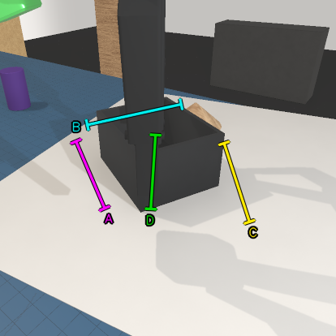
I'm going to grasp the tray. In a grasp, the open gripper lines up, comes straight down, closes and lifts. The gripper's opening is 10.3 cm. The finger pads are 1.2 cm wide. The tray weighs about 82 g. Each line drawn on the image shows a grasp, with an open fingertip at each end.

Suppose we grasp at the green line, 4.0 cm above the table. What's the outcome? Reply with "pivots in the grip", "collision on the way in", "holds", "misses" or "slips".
holds
